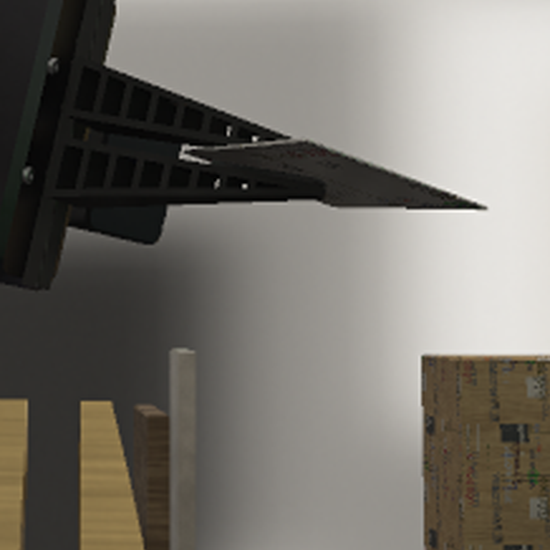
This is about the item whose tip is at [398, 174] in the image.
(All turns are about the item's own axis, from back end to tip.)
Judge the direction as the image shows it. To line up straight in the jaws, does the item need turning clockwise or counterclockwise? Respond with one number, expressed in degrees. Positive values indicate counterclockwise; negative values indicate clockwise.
5

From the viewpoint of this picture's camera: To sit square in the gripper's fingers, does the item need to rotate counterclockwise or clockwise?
Counterclockwise

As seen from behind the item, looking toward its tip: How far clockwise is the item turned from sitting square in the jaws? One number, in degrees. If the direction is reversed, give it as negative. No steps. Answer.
-5
